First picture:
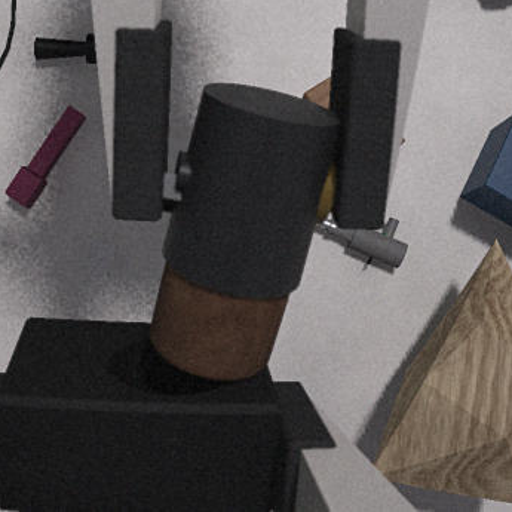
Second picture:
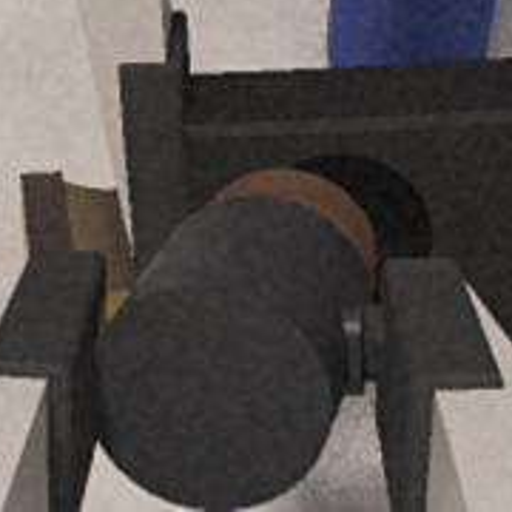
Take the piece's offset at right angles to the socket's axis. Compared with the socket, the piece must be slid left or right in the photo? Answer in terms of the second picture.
Right

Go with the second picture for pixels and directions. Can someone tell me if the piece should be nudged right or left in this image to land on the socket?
It should be nudged right.

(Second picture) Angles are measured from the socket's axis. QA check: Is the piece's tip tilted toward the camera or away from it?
The tip is tilted 7° away from the camera.

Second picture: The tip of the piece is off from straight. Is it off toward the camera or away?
away

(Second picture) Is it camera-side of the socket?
Yes.

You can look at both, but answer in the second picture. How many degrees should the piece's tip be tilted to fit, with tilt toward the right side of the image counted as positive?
-9°

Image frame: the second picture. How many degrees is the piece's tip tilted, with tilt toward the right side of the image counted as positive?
9°
